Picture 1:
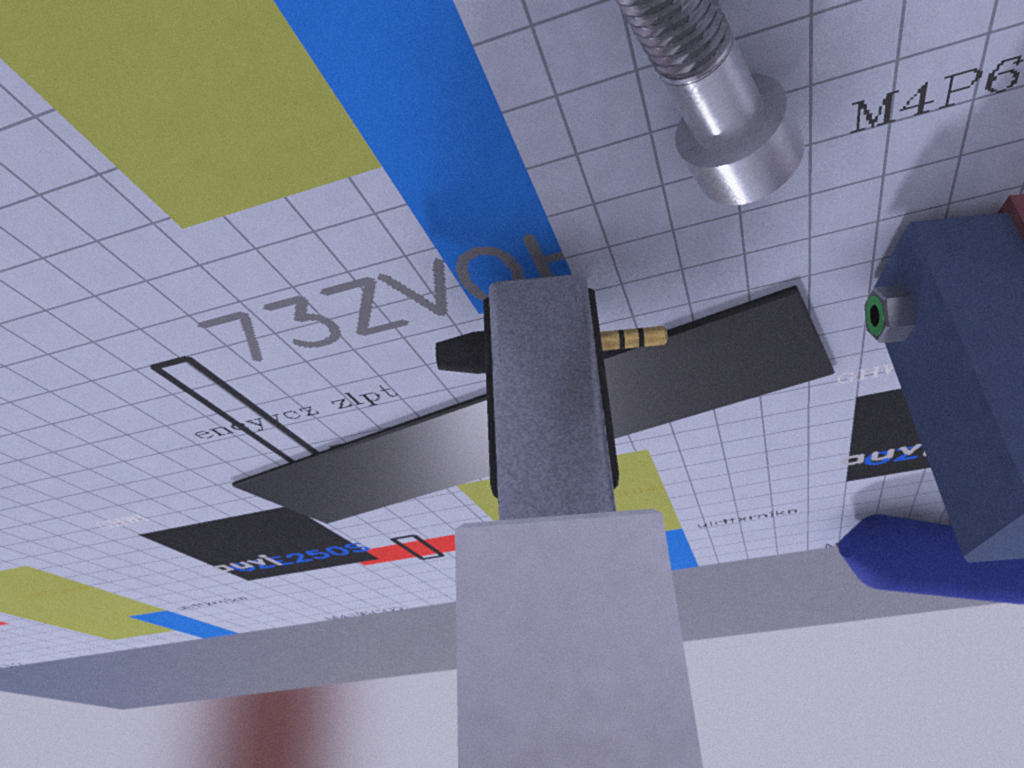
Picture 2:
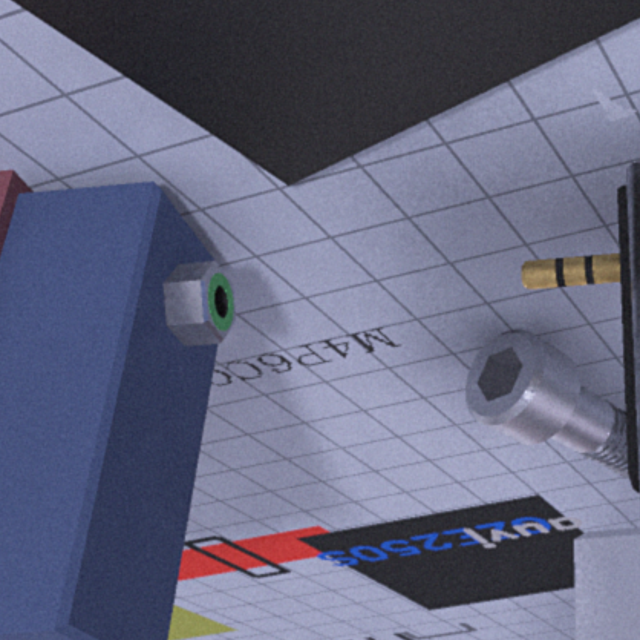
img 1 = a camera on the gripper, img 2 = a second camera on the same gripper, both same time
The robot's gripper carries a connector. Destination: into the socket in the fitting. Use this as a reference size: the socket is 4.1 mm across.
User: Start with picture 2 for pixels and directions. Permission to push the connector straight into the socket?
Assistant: Yes. It's lined up and straight, so guide it straight in.
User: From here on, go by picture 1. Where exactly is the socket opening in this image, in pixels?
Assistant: (874, 315)
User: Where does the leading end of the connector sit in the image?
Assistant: (666, 335)
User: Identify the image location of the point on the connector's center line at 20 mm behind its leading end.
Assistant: (556, 345)
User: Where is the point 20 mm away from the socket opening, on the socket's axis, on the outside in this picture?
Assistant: (762, 325)
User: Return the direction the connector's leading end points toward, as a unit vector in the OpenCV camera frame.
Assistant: [0.99, -0.09, -0.04]
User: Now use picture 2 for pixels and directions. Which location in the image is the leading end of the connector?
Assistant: (522, 275)
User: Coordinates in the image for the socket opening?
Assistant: (221, 301)
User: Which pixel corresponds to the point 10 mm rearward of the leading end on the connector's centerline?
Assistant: (605, 268)
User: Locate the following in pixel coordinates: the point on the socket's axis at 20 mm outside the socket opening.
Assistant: (381, 288)
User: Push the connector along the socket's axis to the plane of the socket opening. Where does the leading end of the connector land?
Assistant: (220, 301)
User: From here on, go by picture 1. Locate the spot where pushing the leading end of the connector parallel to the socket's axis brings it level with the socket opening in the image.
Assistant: (874, 316)
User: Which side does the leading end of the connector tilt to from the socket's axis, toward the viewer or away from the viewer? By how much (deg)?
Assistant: 0 deg
